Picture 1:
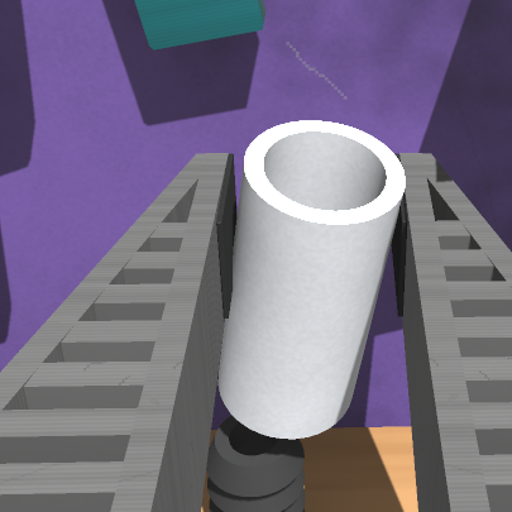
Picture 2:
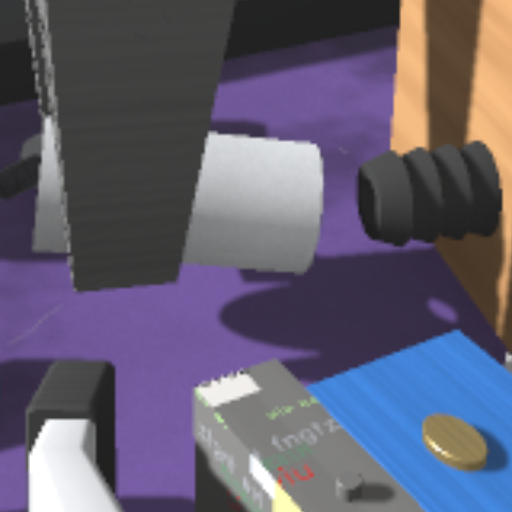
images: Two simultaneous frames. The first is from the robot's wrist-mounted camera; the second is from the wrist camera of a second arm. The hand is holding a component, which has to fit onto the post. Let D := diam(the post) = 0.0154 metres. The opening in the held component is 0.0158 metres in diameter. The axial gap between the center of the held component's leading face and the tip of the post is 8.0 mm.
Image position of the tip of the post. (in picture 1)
(254, 436)

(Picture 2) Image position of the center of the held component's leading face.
(309, 208)

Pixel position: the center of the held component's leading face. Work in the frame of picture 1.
(286, 382)

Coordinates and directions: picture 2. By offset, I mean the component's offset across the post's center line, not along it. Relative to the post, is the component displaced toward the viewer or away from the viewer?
Away from the viewer

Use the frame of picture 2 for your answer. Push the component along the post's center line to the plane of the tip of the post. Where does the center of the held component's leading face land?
(357, 202)

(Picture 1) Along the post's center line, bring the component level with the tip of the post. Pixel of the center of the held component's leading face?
(287, 421)

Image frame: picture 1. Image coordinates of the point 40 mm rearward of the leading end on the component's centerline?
(323, 183)

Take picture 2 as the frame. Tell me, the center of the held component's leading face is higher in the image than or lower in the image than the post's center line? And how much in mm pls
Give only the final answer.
0.0 mm

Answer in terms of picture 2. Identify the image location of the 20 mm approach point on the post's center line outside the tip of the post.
(243, 215)

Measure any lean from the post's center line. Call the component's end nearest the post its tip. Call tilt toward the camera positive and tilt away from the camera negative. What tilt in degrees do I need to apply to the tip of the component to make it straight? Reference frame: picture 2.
-3°

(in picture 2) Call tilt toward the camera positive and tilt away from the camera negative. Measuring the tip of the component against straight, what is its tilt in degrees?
+3°

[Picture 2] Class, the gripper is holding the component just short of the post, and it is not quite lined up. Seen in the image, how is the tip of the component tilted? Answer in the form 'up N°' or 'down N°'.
down 12°

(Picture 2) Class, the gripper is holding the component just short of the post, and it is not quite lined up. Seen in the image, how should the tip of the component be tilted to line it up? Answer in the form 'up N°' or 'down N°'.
up 12°

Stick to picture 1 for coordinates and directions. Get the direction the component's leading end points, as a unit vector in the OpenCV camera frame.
[-0.18, 0.78, 0.59]

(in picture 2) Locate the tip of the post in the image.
(368, 201)

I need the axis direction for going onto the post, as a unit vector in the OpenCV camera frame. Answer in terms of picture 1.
[-0.02, 0.87, 0.48]
